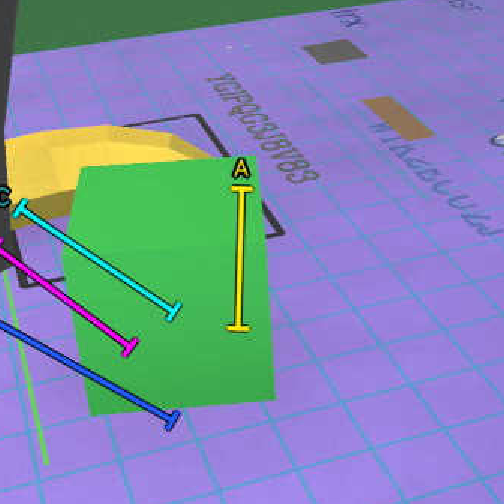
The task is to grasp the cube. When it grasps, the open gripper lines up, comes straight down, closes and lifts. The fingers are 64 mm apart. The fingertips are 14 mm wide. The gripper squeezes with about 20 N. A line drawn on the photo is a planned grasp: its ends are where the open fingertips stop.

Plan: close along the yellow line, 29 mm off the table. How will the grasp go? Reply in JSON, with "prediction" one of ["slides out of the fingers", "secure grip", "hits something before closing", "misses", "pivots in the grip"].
{"prediction": "secure grip"}
